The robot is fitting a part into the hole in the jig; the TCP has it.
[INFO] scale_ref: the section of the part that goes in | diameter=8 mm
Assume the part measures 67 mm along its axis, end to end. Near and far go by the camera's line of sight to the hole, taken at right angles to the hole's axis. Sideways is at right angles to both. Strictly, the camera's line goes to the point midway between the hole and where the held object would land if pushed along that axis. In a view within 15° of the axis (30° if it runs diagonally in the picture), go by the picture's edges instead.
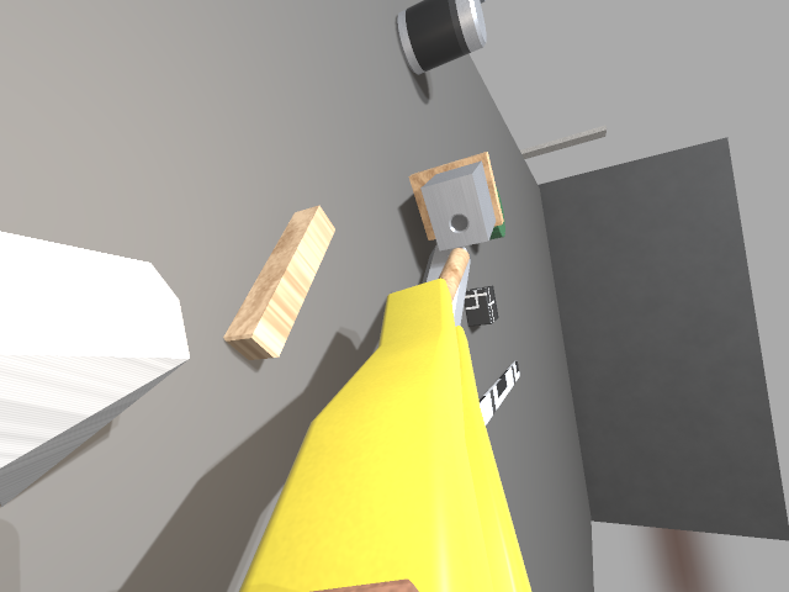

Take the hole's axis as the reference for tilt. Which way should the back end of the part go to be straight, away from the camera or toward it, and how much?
Toward the camera, 8 degrees.
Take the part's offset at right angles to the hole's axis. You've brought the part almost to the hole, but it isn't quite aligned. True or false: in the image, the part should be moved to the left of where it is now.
True
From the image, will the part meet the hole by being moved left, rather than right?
Yes
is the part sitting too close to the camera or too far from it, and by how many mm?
too close to the camera, 5 mm
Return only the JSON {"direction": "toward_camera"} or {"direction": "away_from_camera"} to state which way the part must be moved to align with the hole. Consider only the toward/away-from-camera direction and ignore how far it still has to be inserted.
{"direction": "away_from_camera"}
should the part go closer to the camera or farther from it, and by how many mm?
farther from the camera, 5 mm
